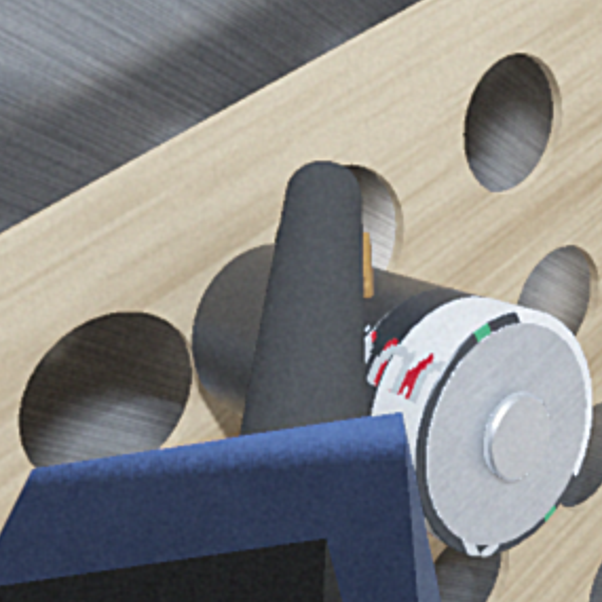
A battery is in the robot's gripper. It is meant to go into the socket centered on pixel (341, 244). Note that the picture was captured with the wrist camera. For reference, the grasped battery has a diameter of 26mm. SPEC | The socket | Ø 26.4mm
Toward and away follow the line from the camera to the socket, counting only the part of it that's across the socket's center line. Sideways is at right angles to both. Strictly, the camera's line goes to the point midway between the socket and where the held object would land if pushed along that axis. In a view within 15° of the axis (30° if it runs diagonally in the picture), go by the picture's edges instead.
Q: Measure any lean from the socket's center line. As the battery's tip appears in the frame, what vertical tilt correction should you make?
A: Tip tilted up
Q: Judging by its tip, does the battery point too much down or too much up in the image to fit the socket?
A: down
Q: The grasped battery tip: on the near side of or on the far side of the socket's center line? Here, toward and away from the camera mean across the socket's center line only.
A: near side
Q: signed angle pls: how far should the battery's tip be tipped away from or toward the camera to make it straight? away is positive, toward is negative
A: -4°
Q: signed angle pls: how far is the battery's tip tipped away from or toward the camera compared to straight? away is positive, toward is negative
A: +4°
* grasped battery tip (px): (269, 328)
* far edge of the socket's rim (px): (393, 273)
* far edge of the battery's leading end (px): (332, 355)
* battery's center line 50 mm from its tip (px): (512, 433)
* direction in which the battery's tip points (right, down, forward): [-0.58, -0.09, 0.81]
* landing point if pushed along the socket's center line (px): (254, 319)
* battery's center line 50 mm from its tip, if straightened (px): (519, 478)
